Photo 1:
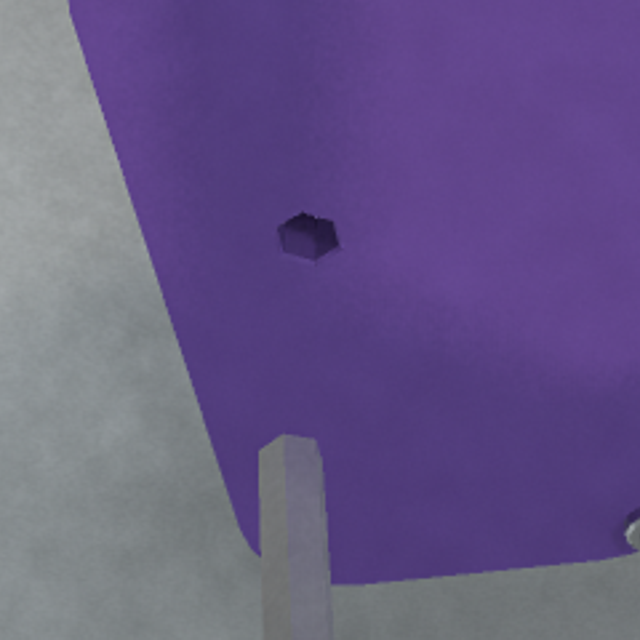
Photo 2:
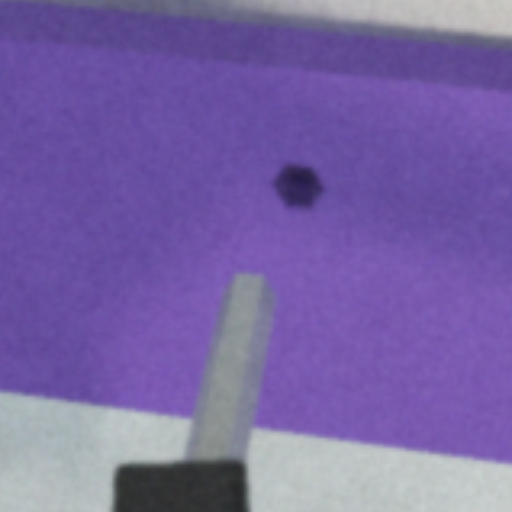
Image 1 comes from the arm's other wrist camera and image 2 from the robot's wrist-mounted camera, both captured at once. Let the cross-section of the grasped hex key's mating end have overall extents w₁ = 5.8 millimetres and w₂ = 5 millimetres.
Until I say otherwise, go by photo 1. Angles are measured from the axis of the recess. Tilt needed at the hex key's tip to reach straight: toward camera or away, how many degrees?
Toward, 3°
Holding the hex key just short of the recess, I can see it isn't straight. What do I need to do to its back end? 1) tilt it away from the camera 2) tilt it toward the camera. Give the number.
1
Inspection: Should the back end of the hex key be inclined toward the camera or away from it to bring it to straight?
The back end should be inclined 3° away from the camera.
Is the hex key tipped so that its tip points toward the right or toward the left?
Its tip points toward the left.
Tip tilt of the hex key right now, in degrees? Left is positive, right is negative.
+5°
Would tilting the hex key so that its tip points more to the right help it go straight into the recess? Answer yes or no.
yes
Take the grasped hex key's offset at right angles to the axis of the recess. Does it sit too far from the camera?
Yes.
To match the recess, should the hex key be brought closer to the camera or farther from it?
Closer
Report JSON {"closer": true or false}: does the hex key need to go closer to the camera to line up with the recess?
{"closer": true}
